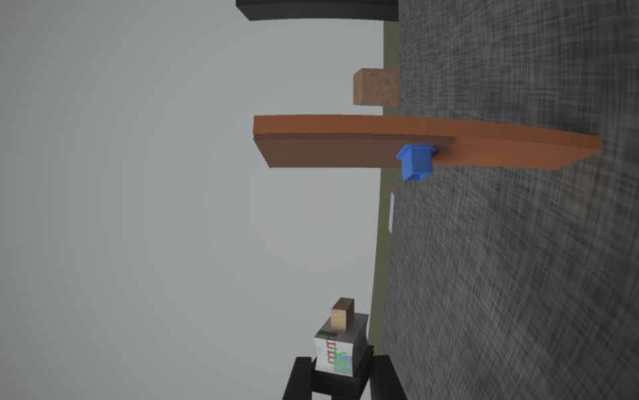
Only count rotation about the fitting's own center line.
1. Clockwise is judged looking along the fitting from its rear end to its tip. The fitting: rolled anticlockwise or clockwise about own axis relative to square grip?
anticlockwise
